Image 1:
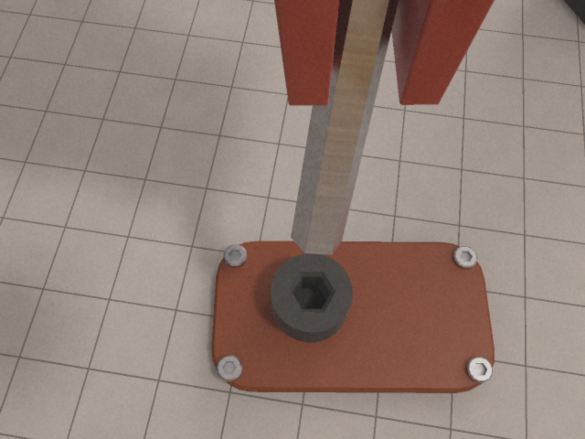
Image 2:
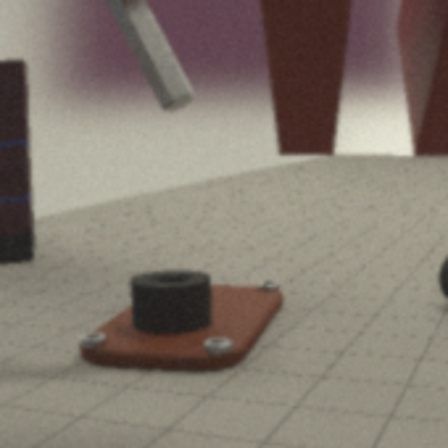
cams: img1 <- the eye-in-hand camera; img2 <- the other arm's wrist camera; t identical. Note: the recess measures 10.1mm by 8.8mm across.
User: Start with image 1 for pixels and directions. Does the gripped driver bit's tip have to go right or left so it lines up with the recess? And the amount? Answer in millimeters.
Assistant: Right, 0.4 mm

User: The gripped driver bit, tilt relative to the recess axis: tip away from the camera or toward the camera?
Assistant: Toward

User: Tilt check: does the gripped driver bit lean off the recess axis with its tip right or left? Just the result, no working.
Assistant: Left

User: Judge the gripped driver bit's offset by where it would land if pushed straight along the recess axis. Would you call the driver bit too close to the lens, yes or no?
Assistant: Yes

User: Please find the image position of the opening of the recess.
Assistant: (311, 291)

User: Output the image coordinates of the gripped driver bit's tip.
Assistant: (315, 241)

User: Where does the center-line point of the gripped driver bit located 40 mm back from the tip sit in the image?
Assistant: (359, 25)

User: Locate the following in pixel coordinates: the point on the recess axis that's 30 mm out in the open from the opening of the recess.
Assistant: (316, 250)

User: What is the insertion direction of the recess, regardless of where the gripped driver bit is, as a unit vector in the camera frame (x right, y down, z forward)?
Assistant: [-0.01, 0.41, 0.91]

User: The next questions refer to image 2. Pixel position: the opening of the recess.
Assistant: (170, 278)

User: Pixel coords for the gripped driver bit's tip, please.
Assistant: (180, 104)

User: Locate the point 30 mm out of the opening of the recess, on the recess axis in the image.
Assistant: (167, 163)

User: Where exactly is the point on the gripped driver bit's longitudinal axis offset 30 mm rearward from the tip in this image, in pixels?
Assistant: (129, 8)

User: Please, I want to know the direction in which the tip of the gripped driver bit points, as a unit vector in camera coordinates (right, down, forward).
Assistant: [0.46, 0.89, 0.02]

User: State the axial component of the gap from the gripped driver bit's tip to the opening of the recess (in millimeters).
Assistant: 45.2 mm

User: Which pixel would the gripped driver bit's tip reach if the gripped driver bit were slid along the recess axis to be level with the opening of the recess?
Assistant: (184, 279)

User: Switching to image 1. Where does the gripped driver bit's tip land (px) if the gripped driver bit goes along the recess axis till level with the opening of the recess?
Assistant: (308, 306)

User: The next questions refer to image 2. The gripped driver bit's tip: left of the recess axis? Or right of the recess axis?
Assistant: Right

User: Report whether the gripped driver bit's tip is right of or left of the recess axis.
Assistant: Right
